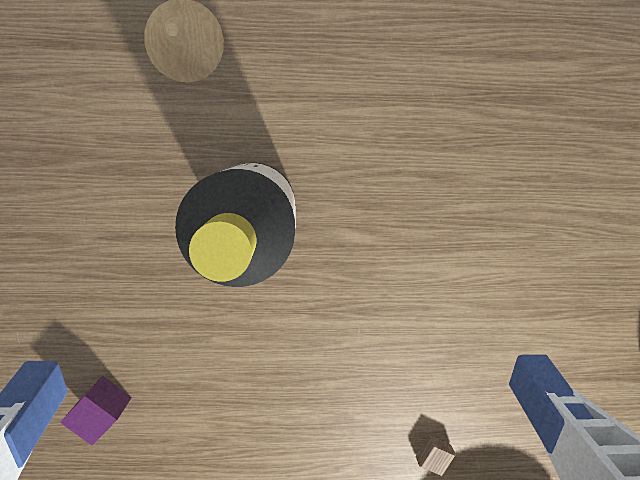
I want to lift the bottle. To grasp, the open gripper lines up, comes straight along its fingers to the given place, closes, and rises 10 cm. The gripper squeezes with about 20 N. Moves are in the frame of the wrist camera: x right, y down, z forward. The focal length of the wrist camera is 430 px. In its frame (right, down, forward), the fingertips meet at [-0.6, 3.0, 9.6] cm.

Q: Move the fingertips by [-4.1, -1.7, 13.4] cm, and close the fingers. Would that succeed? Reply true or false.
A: false

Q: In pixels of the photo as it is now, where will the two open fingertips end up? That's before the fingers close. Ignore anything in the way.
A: [136, 264] and [325, 264]

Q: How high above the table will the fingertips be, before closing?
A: 13.8 cm
